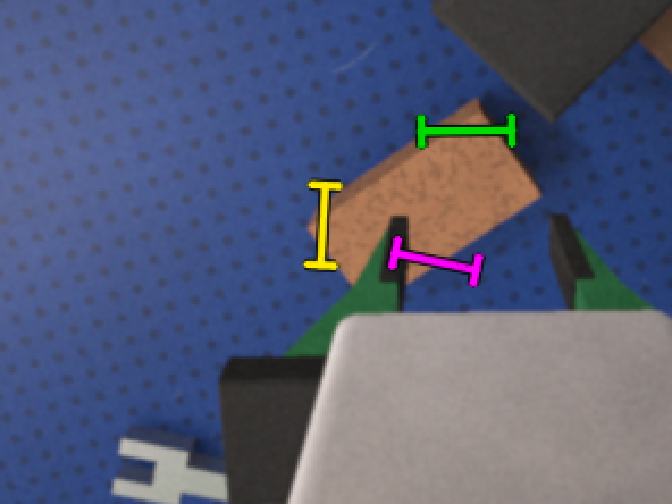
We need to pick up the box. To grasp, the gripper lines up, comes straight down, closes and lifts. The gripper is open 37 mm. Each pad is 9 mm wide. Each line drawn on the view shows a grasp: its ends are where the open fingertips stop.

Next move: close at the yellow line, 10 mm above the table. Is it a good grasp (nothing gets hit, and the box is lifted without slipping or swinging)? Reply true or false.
false
